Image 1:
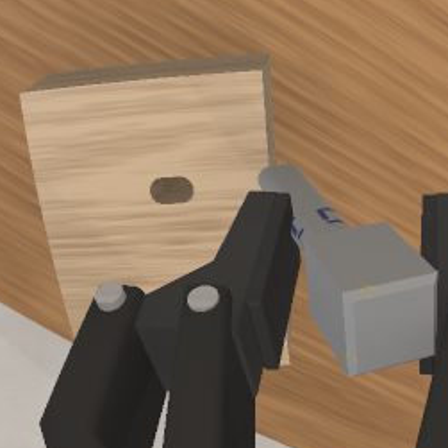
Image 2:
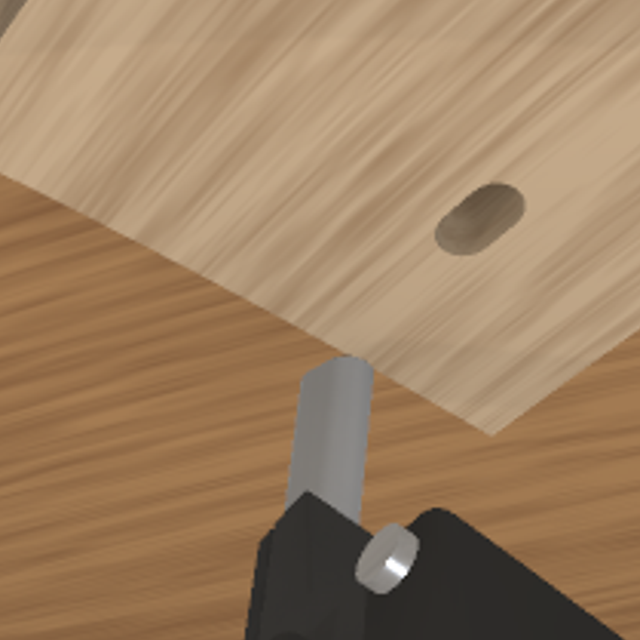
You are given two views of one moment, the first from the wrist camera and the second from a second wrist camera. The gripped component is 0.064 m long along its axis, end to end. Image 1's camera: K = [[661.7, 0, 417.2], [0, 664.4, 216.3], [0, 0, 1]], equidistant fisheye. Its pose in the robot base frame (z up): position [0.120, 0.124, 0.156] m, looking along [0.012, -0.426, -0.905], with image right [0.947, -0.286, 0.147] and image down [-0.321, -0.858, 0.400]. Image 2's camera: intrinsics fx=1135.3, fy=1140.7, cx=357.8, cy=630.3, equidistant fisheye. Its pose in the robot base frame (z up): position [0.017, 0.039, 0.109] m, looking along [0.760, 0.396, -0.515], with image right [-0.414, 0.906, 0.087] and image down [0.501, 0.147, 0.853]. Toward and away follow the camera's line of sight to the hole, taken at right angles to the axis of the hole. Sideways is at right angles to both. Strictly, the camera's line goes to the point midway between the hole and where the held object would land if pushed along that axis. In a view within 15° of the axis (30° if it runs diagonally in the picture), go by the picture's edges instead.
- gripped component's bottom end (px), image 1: [278, 177]
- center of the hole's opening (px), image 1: [171, 190]
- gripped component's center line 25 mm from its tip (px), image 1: [310, 219]
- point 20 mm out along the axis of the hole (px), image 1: [152, 229]
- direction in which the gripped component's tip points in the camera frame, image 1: [-0.41, -0.36, 0.84]
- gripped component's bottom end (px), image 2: [337, 374]
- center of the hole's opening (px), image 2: [480, 220]
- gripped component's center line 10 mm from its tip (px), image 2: [328, 455]
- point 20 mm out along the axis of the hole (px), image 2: [516, 363]
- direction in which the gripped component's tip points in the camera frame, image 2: [0.09, -0.94, 0.32]
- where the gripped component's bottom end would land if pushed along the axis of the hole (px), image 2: [336, 365]
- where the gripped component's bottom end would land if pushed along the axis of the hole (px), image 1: [279, 174]

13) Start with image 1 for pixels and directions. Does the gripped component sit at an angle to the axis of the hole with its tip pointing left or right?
left

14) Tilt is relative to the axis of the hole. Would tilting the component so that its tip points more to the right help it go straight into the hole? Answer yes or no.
yes

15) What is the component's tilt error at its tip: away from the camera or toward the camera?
The tip is off by 7.4° away from the camera.

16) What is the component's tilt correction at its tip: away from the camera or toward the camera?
The tip needs 7.4° toward the camera.

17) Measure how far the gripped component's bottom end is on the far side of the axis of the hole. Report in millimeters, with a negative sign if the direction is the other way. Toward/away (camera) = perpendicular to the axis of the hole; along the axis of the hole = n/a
-12

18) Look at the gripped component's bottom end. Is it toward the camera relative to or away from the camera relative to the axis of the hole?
toward

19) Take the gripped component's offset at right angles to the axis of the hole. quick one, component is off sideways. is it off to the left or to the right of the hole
to the right
